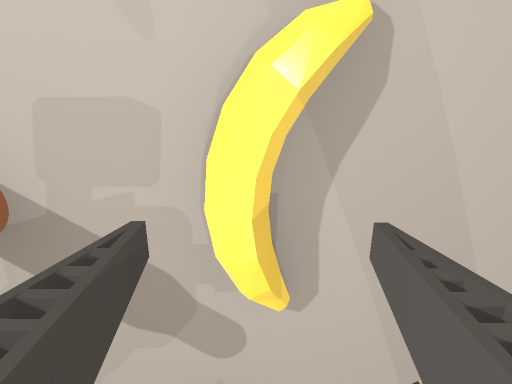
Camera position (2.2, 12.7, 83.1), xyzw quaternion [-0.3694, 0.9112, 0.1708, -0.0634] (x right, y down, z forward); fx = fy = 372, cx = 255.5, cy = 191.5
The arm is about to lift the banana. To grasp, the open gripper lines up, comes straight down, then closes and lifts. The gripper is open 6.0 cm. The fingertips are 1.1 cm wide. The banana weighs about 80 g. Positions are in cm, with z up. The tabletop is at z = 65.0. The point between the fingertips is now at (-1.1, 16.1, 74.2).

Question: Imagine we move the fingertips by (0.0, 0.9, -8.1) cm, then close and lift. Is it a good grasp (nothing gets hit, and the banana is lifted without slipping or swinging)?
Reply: Yes.

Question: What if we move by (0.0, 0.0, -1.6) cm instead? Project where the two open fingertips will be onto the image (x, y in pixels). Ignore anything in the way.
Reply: (161, 214) and (357, 215)

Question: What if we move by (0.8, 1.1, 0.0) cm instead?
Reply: (99, 248) and (321, 249)

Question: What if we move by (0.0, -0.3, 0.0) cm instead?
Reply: (153, 233) and (378, 234)

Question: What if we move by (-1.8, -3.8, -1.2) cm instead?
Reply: (293, 174) and (506, 175)

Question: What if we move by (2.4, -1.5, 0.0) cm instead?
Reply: (105, 138) and (353, 139)

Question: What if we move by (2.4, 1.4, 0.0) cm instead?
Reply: (40, 216) and (268, 217)

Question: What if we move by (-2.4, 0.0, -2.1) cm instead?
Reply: (222, 254) and (400, 255)

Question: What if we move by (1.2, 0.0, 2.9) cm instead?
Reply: (54, 274) and (374, 276)
